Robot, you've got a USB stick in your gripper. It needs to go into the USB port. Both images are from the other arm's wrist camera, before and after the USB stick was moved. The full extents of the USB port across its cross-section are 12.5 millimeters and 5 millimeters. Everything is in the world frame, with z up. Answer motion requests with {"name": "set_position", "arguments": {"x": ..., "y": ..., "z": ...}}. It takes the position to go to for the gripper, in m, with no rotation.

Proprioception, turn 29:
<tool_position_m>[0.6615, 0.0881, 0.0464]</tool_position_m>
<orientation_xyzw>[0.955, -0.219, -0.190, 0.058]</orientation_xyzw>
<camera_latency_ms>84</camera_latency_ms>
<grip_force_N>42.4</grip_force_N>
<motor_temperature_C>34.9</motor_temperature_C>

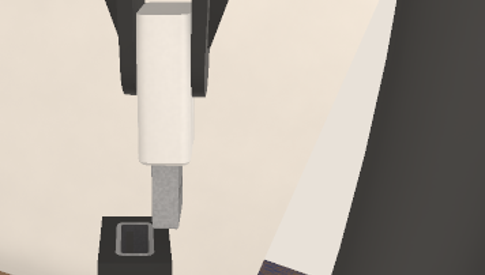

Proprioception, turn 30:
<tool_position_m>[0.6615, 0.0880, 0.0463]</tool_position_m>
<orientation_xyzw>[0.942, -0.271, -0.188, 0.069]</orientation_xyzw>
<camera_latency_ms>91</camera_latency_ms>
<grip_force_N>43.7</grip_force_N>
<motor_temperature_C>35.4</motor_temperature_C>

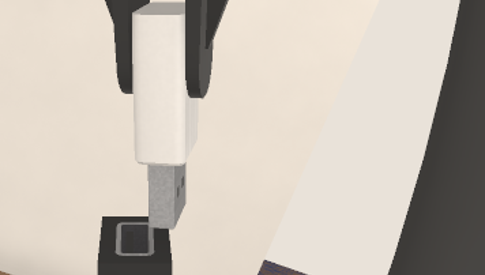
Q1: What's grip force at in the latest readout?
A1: 43.7 N
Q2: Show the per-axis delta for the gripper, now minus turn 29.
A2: [0.0000, -0.0001, -0.0001]
